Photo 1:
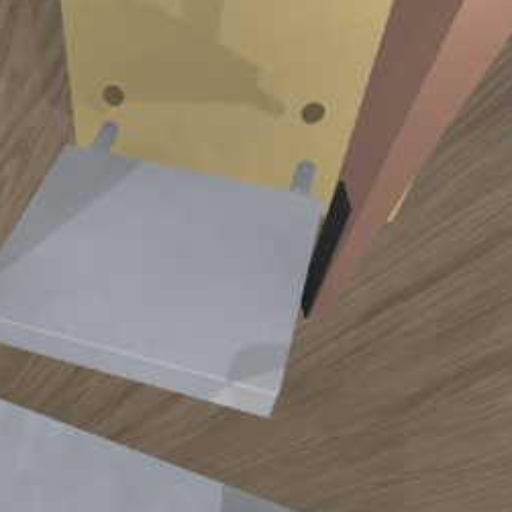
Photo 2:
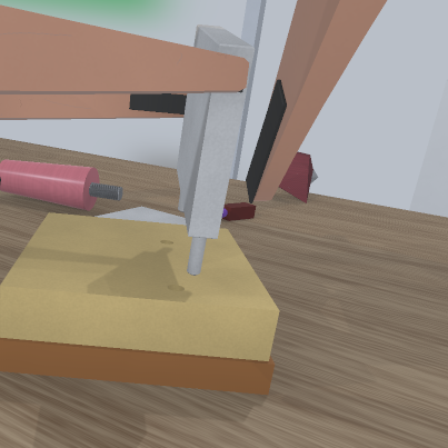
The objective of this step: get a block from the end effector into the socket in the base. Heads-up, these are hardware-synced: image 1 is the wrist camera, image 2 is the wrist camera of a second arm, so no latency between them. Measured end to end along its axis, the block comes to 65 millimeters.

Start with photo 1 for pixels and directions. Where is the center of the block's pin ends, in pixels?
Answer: [206, 146]
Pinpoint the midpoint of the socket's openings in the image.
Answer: [211, 104]
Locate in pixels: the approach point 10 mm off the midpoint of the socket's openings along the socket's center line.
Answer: [208, 129]
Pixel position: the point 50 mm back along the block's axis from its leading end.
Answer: [140, 301]
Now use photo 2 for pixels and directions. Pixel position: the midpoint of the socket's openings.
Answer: [170, 262]
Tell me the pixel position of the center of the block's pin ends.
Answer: [187, 238]
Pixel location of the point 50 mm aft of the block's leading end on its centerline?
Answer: [211, 89]
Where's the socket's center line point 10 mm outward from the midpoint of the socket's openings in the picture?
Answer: [174, 235]
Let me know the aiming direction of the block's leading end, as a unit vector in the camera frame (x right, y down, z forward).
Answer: [-0.08, 0.86, 0.50]
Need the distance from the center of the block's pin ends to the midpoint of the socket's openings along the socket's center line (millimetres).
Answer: 9.4 mm
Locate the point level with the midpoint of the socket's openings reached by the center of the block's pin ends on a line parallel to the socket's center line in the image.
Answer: [184, 263]
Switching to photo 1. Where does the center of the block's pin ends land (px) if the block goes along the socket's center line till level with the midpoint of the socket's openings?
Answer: [209, 122]
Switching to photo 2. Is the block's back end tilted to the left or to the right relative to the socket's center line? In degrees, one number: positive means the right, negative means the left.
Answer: +1
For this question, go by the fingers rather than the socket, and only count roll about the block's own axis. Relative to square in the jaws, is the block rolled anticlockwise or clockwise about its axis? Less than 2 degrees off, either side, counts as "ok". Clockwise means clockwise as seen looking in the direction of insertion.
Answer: ok
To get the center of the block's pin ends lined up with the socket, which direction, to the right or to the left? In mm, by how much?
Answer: Left, 4.7 mm
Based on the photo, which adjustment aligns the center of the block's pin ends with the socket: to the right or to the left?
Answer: Left
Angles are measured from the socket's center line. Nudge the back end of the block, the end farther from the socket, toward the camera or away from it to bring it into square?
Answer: Away from it
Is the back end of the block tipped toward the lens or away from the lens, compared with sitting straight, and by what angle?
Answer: Toward the lens, 10°
